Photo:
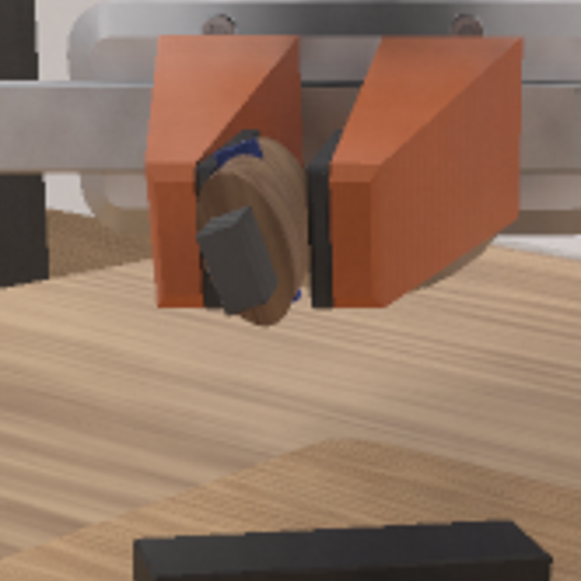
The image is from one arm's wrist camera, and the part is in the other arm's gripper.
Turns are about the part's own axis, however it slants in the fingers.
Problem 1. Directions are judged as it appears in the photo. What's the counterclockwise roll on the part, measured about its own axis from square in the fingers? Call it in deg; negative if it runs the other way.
18
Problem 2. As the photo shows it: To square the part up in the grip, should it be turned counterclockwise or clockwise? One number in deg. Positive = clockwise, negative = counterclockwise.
18
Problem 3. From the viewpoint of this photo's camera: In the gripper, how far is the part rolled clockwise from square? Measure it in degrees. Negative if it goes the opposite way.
-18
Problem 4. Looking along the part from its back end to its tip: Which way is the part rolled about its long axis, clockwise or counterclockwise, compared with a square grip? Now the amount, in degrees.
clockwise, 18°
